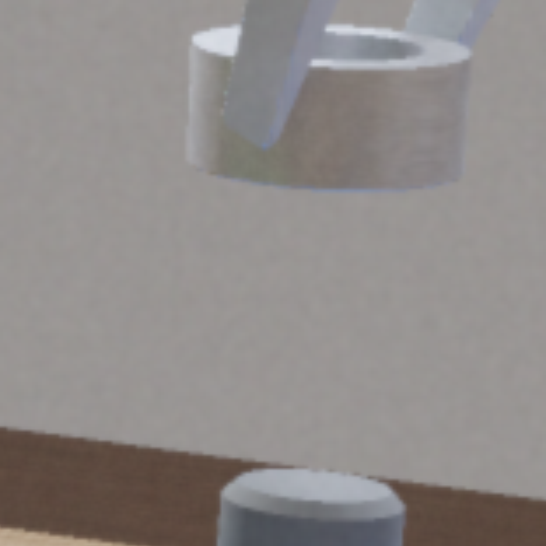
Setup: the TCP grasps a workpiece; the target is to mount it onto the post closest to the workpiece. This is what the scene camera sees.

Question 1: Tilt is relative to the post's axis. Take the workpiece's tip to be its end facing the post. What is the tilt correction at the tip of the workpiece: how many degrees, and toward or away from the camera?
3° toward the camera

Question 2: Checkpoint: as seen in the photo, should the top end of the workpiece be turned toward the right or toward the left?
right

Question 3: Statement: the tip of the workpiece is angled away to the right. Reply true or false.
true

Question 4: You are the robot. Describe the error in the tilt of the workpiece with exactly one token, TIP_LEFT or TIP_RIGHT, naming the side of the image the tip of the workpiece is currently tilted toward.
TIP_RIGHT

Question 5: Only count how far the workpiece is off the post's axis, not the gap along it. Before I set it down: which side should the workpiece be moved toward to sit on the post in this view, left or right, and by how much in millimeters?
Right, 2.1 millimeters

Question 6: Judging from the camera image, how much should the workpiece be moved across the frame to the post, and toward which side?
2.1 mm toward the right
